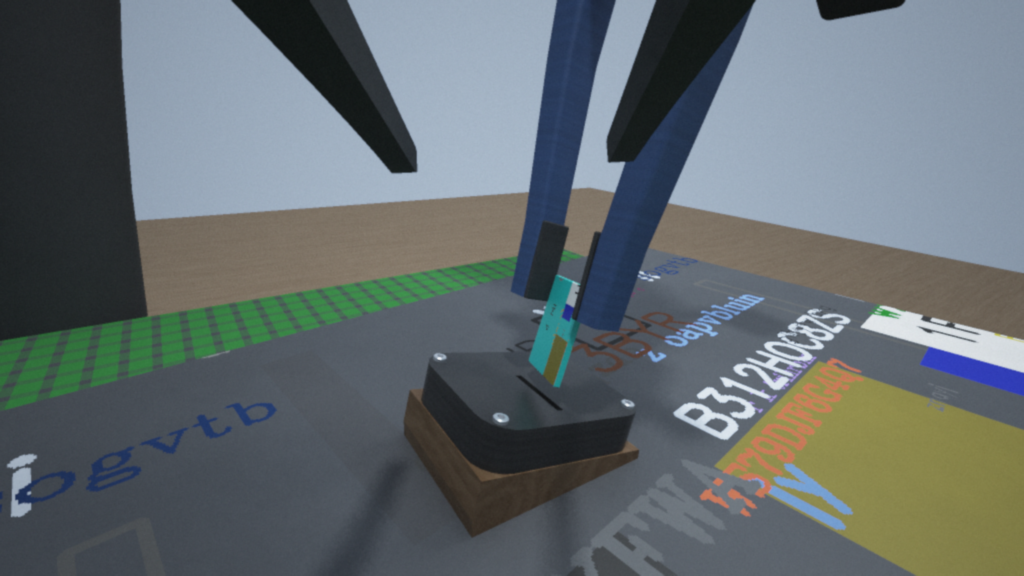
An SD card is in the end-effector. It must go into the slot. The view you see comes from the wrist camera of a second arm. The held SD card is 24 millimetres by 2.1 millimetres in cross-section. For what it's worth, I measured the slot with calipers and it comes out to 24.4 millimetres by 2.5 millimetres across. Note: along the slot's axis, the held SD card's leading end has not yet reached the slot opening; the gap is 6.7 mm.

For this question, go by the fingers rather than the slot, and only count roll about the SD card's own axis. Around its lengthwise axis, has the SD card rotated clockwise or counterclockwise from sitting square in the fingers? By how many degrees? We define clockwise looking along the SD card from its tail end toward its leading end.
clockwise, 18°
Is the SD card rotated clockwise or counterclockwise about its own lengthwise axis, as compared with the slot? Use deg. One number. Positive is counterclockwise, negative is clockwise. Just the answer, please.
-18
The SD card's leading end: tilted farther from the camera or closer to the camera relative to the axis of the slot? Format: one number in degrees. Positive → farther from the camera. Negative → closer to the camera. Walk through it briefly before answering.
If it were straight, the SD card would be seen about 69° from end-on
It's seen about 76° from end-on
Its tail end leans 76 - 69 = 7° farther from the camera, so its leading end points closer to the camera
Answer: -7
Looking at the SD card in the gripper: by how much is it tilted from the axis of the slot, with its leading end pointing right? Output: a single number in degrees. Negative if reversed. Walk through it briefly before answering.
Leading end at (542, 373)
30 mm back along its center line: (570, 287)
If it were straight, that would be at (565, 287)
The difference has a component of 4.9 px right
At about 3.14 px/mm, that's 4.9 / 3.14 = 1.6 mm
Its tail end leans asin(1.6 / 30) = 3° that way, so its leading end points left
Answer: -3
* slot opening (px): (538, 391)
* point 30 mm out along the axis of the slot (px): (560, 307)
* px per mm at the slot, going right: 3.0
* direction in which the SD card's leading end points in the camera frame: [-0.30, 0.95, 0.10]
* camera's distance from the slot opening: 16.3 cm
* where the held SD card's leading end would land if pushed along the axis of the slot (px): (537, 391)
